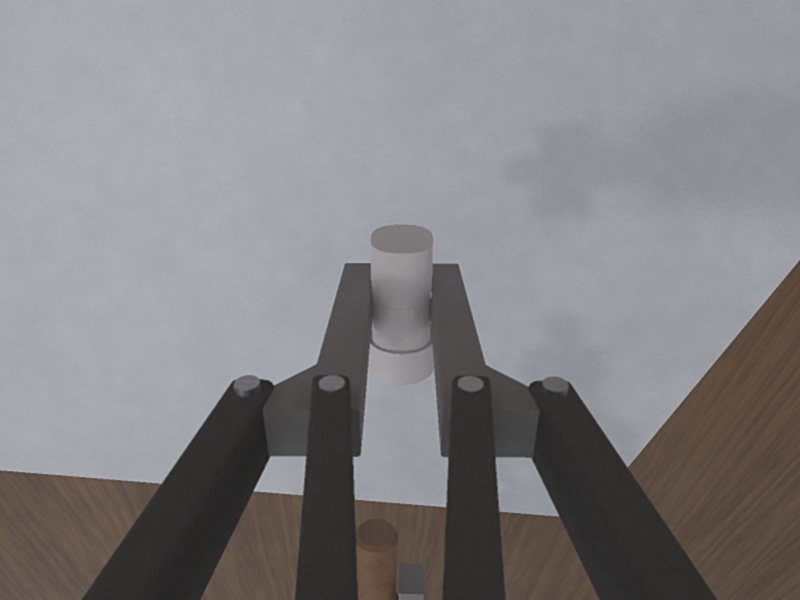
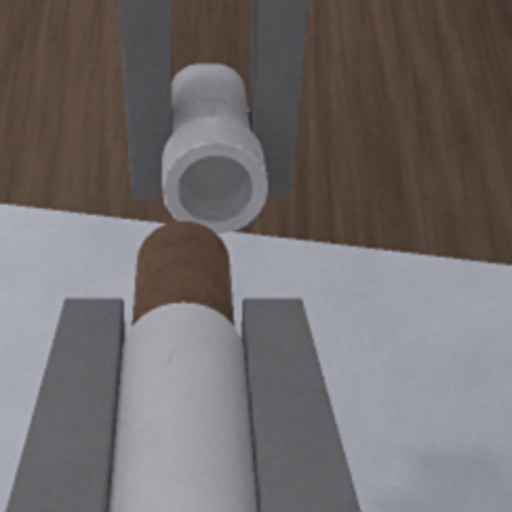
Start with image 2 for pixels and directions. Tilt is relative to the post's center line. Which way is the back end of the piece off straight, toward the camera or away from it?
Toward the camera, by 6°.

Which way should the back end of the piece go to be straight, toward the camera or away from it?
Away from the camera, by 6°.

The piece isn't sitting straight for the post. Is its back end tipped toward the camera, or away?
Toward

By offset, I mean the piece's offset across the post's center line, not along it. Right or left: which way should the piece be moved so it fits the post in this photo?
left

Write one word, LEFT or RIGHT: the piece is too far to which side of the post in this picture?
RIGHT

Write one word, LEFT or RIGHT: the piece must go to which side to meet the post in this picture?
LEFT

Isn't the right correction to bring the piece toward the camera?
Yes

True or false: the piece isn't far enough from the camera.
False

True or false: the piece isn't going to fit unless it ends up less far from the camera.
True
